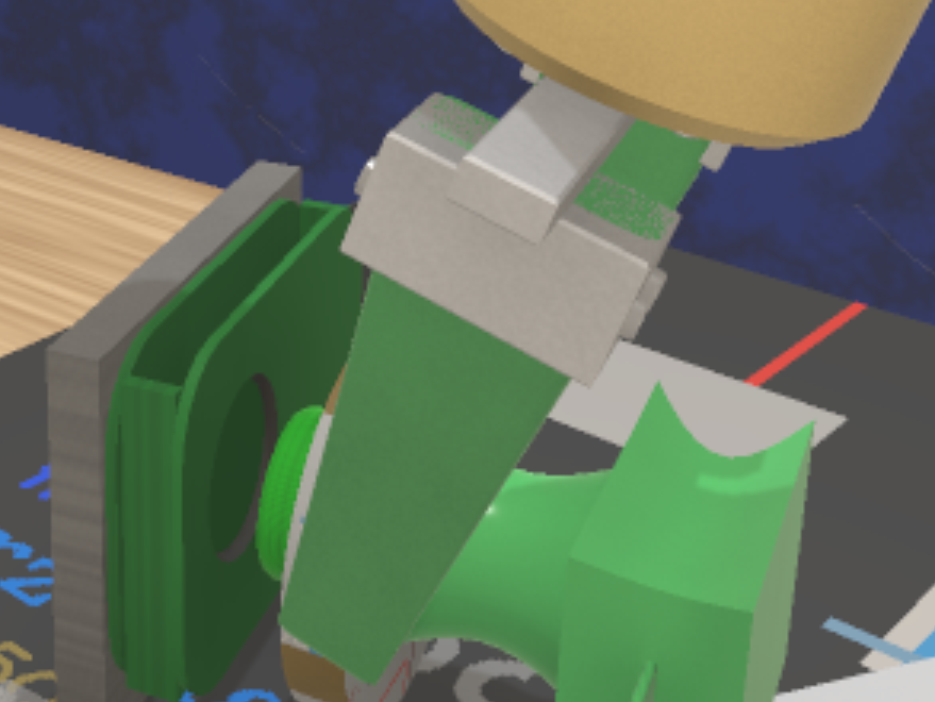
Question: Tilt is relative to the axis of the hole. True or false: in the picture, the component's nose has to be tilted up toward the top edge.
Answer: False
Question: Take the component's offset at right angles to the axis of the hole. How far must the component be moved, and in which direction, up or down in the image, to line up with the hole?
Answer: 1.8 mm up
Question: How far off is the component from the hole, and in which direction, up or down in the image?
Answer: 1.8 mm down
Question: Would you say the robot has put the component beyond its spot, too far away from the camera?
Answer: No
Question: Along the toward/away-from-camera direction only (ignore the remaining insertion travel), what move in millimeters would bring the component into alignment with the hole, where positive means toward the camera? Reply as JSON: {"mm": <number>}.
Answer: {"mm": -2.5}
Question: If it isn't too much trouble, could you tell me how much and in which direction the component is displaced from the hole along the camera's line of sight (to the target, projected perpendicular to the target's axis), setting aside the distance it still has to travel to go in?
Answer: 2.5 mm toward the camera
